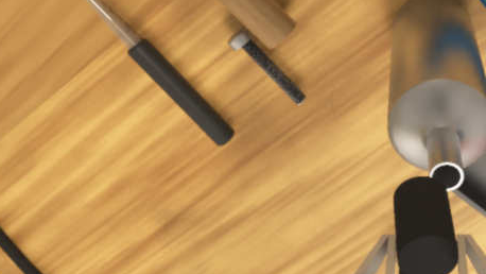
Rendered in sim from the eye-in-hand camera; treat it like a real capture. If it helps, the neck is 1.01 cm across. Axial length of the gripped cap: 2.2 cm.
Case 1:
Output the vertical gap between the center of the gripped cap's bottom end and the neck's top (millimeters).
9.5 mm
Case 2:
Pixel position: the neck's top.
(446, 176)
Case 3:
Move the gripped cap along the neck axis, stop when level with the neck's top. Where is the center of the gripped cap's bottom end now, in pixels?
(419, 175)
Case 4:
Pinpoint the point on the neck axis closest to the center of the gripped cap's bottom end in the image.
(448, 198)
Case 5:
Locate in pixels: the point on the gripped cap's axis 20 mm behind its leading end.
(427, 253)
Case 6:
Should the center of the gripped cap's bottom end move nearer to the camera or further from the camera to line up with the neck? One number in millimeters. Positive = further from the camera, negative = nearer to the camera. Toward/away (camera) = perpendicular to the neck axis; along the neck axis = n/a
1.0
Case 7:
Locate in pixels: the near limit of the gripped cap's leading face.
(418, 175)
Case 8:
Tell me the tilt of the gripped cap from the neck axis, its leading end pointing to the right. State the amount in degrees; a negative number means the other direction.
-4
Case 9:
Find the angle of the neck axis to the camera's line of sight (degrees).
36°
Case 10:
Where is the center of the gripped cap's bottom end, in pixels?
(420, 197)
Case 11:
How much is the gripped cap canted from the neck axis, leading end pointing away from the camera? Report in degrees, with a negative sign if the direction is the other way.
-4
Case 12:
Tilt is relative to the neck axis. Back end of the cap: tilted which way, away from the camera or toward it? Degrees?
Away from the camera, 4°
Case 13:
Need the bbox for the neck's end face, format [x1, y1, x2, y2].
[428, 162, 464, 191]
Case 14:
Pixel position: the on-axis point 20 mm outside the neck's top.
(450, 224)
